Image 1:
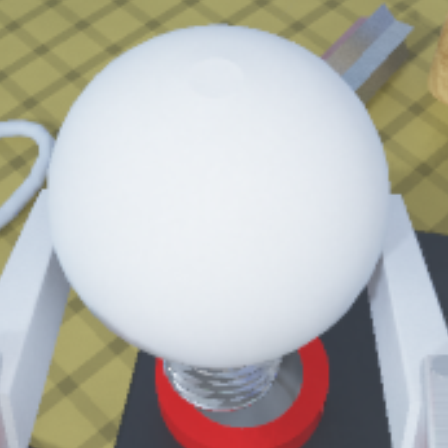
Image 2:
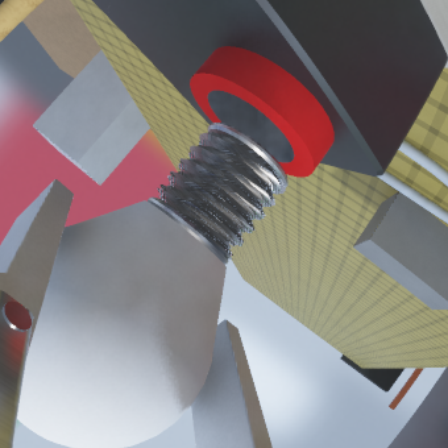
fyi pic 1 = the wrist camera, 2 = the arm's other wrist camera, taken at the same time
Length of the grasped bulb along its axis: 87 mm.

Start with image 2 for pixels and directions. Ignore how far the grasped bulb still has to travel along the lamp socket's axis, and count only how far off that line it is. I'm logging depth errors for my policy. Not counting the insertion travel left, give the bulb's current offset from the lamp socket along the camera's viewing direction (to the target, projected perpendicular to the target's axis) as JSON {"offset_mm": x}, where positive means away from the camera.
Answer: {"offset_mm": 2}
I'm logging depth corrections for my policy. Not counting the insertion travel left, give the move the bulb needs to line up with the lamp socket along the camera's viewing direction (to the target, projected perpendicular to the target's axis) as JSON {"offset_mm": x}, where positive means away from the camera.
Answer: {"offset_mm": -2}
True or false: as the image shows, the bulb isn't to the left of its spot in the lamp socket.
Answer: True
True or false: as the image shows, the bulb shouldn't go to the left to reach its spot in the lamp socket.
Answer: False
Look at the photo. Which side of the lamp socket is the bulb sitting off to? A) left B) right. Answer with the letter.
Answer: B
